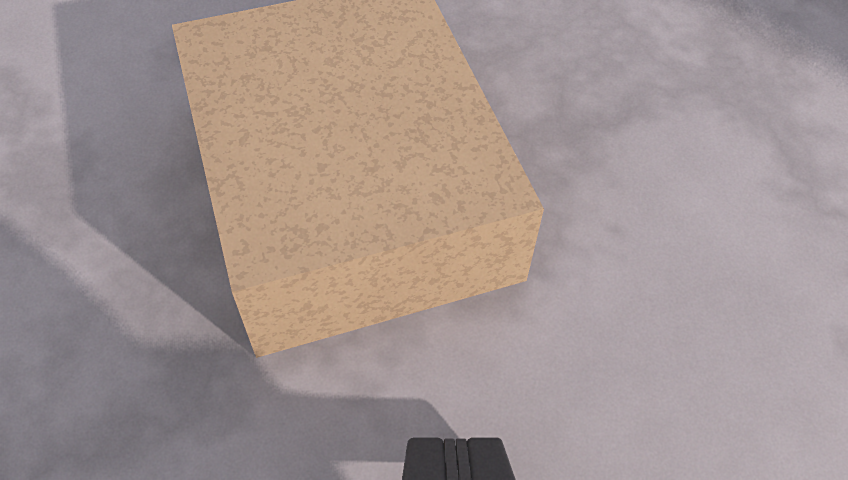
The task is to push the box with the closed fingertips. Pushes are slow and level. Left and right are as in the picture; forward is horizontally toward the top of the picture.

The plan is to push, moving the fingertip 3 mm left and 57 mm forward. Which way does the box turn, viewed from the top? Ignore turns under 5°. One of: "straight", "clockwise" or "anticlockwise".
anticlockwise

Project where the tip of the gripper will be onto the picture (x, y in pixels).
(437, 241)

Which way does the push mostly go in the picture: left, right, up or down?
up

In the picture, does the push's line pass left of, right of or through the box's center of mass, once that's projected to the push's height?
Right of it
